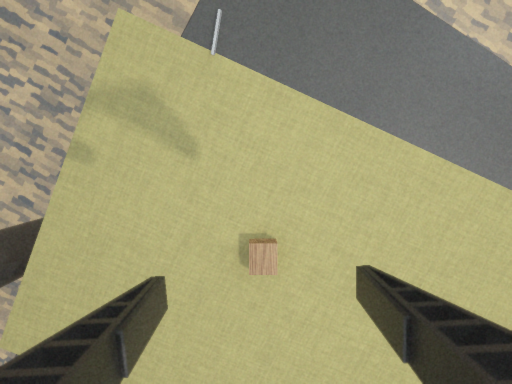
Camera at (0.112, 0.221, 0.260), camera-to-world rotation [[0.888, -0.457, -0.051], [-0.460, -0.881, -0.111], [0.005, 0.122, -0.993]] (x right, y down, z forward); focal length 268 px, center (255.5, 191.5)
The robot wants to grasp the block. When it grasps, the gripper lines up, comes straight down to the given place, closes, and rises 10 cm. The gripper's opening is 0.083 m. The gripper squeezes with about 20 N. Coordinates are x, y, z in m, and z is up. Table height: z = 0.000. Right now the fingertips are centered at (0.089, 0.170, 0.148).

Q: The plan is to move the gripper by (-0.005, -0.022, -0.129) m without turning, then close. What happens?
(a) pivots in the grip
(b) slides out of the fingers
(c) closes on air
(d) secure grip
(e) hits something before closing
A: c
